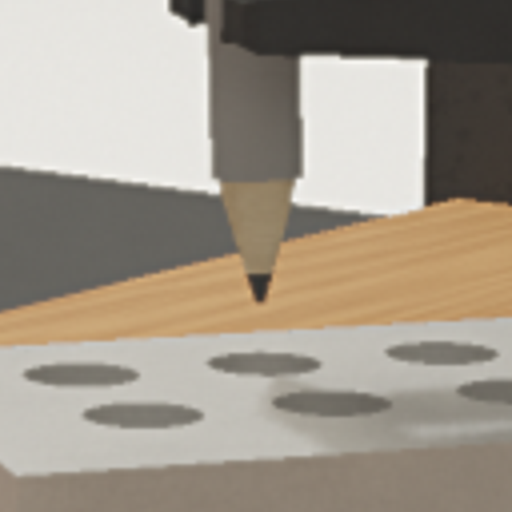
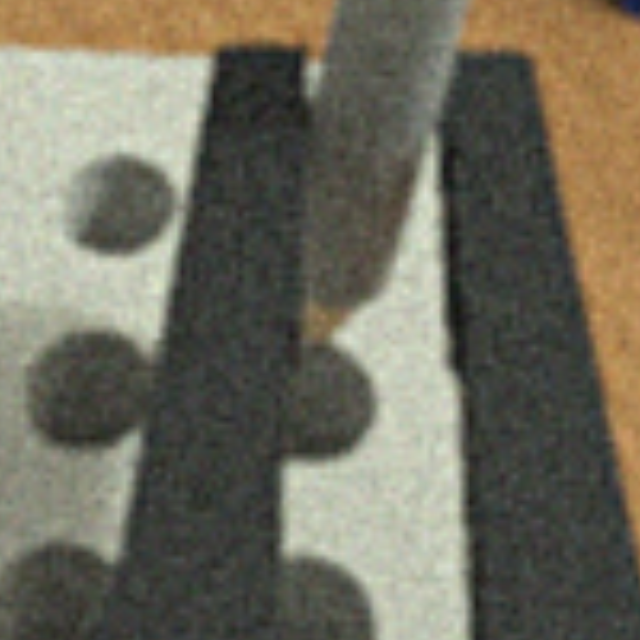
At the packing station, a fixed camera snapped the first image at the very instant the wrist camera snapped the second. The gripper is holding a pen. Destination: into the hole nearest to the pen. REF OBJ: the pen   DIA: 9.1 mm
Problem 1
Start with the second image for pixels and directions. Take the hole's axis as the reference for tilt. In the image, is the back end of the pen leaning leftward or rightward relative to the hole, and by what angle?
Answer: Rightward, 6.1°
